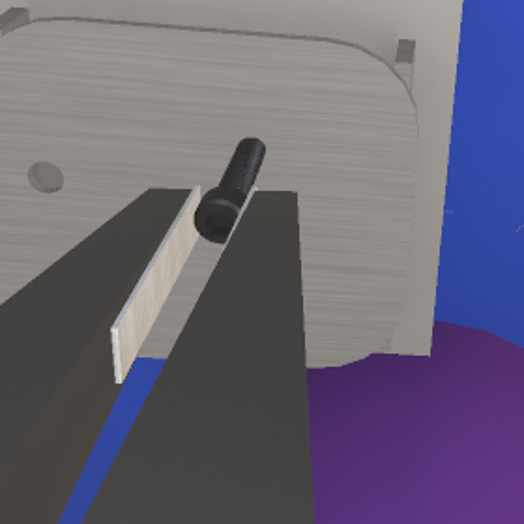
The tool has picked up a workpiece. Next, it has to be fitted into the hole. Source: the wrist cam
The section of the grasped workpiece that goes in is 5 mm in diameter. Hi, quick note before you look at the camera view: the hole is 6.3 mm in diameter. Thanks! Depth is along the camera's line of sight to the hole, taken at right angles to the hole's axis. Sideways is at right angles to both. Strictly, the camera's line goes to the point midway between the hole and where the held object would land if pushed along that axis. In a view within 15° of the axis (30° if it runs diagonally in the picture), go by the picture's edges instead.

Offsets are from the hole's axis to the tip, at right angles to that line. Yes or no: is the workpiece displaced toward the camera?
Yes
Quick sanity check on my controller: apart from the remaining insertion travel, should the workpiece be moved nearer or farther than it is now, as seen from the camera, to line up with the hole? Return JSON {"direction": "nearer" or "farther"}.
{"direction": "farther"}
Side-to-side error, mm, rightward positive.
26.4 mm
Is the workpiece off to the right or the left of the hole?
It's off to the right.
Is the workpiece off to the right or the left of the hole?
It's off to the right.
